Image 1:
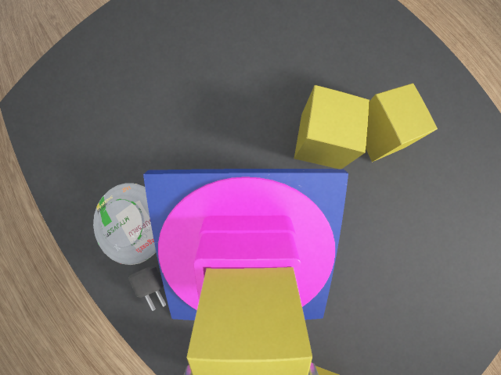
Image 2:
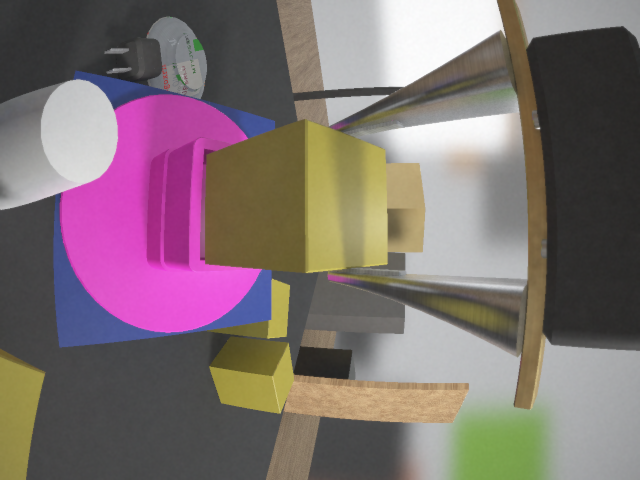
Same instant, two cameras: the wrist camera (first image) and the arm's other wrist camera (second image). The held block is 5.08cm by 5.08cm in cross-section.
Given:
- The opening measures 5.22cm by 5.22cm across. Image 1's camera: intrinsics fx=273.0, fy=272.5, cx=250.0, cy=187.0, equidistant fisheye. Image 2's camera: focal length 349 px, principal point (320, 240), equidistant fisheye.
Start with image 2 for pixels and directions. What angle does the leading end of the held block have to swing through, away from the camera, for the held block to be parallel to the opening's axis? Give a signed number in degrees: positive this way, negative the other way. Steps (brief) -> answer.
If it were straight, the held block would be seen about 36° from end-on
It's seen about 37° from end-on
Its back end leans 37 - 36 = 1° further from the camera, so its leading end points nearer to the camera
Answer: 1
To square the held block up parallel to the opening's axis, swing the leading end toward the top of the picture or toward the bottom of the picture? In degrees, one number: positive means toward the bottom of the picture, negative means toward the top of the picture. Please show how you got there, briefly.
Leading end at (248, 211)
50 mm back along its center line: (323, 203)
If it were straight, that would be at (322, 204)
The difference has a component of 0.7 px toward the top of the picture
At about 2.49 px/mm, that's 0.7 / 2.49 = 0.3 mm
Its back end leans asin(0.3 / 50) = 0° that way
Answer: 0
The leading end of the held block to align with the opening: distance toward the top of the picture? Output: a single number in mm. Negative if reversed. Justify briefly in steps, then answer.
Leading end at (248, 211), opening at (246, 207)
Gap along the axis ≈ 0.7 mm
Pushed straight in, it lands at (247, 211)
Its miss has a component of 4.1 px toward the bottom of the picture
Scale that way ≈ 1.98 px/mm
Offset = 4.1 / 1.98 = 2.1 mm
Answer: 2.1
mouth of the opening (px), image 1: (247, 299)
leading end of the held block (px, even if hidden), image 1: (250, 299)
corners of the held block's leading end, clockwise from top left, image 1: (207, 268), (292, 267), (287, 323), (215, 324)
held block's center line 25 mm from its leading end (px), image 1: (250, 328)
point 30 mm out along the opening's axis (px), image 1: (247, 335)
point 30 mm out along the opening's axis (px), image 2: (286, 202)
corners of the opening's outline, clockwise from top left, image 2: (204, 148), (285, 165), (284, 258), (199, 260)
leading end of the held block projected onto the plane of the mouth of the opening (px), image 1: (250, 298)
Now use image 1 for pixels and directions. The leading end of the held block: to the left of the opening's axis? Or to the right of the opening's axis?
right
